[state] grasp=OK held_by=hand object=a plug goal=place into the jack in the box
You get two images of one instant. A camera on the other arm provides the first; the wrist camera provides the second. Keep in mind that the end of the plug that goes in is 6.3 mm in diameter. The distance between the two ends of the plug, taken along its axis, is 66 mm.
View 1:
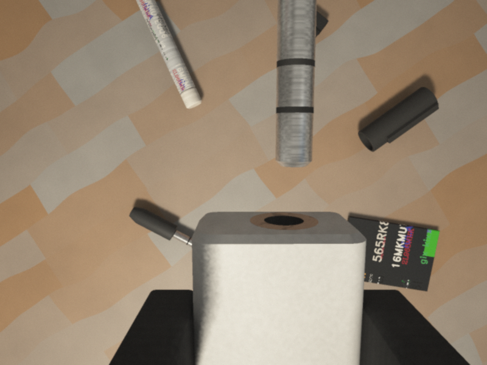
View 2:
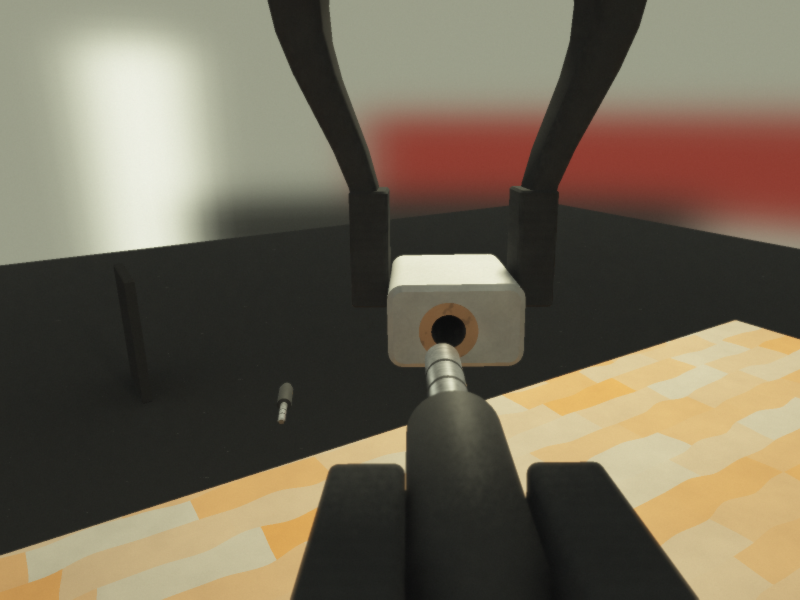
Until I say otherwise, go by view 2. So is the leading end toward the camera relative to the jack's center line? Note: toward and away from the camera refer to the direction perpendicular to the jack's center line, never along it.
No
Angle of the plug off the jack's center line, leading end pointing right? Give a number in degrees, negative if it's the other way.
0
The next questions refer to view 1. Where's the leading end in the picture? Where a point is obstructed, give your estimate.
[293, 165]
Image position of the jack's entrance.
[283, 220]
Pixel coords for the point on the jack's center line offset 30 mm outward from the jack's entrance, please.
[286, 38]
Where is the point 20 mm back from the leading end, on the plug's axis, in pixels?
[296, 46]
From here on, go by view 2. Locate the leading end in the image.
[441, 358]
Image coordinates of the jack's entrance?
[448, 331]
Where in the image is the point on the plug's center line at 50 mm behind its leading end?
[468, 527]
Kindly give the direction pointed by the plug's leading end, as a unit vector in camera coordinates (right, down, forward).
[0.01, -0.25, 0.97]
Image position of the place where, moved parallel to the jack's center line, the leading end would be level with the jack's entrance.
[439, 342]
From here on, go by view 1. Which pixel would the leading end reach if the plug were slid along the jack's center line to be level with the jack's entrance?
[292, 217]
